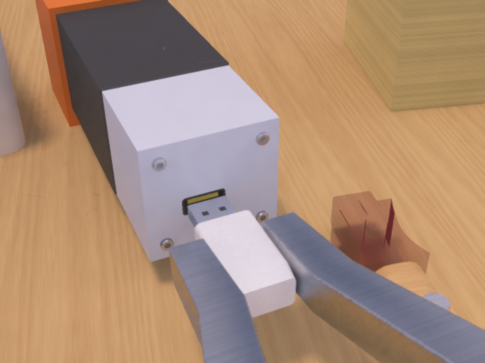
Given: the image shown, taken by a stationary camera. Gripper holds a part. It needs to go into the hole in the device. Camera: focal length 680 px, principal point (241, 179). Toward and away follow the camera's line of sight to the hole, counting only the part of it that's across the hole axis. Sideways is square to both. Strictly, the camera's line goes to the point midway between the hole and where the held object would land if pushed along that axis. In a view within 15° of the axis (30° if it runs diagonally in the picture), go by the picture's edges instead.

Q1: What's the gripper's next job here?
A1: It's lined up and straight, so slide it straight in.
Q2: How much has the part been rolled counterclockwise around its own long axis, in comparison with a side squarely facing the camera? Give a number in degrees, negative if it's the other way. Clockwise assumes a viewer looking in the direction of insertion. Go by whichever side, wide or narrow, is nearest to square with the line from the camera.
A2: -24
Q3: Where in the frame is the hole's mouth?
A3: (204, 201)
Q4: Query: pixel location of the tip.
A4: (207, 206)
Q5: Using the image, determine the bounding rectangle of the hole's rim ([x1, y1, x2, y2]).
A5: [184, 190, 223, 213]
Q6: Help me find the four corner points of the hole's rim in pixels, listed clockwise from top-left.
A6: (184, 200), (223, 190), (223, 202), (185, 213)
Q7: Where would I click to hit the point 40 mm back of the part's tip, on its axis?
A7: (265, 295)
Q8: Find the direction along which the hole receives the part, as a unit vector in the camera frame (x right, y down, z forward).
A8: [-0.41, -0.53, 0.75]
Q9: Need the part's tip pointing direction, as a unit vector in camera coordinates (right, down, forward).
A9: [-0.40, -0.53, 0.75]
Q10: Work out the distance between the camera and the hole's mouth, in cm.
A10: 20.2 cm
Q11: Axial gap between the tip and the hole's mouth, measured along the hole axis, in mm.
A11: 2.4 mm
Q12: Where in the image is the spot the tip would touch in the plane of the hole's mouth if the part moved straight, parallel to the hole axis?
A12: (203, 201)
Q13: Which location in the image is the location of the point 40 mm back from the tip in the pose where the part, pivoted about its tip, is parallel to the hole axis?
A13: (266, 295)
